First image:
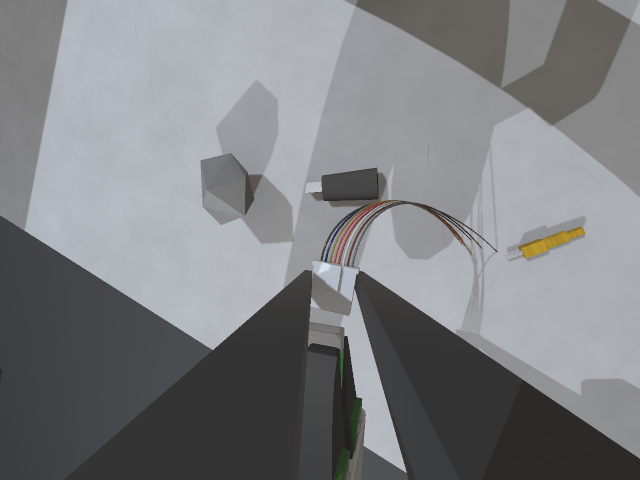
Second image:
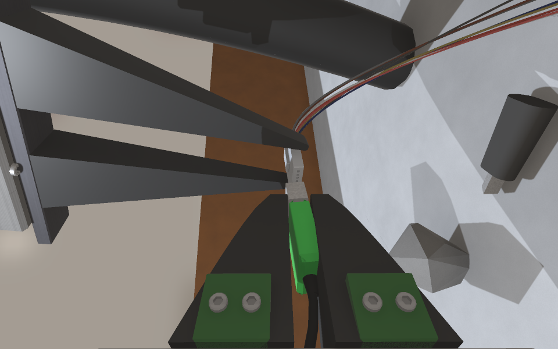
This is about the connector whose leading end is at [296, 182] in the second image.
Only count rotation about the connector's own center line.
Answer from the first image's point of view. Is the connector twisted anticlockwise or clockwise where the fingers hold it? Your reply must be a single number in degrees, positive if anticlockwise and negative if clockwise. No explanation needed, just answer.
-14
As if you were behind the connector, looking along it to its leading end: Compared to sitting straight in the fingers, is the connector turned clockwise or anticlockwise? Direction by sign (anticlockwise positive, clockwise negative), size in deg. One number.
-14
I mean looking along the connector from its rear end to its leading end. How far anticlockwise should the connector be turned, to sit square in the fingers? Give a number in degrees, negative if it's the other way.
14
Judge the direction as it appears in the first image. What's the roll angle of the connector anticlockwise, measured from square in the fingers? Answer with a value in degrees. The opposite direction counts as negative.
-14
